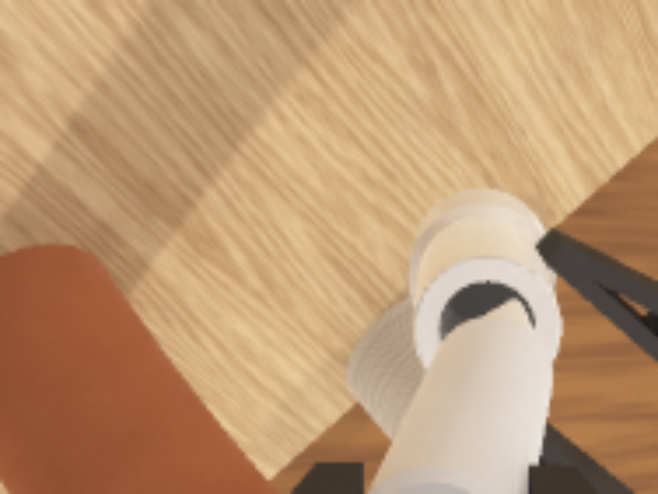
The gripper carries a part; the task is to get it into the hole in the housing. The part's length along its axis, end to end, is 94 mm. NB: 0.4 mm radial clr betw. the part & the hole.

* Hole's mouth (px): (487, 329)
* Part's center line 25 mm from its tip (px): (500, 351)
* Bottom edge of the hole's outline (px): (486, 377)
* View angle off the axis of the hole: 11°
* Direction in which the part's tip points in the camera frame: [0.10, -0.25, 0.96]
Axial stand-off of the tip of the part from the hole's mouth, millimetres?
Can't tell exactly from nearly end-on: probably 0 to 22 mm. A look from the side would settle it.
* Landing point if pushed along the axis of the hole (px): (512, 300)
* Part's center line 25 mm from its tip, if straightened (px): (521, 351)
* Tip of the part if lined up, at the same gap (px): (488, 338)
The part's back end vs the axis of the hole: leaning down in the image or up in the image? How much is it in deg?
0°
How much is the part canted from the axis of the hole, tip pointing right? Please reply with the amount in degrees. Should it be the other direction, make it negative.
5
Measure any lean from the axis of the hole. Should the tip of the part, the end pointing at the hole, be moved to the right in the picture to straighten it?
No
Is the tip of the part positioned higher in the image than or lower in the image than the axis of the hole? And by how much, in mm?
3.7 mm higher
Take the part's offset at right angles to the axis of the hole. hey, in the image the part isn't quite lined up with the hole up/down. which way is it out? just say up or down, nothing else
up
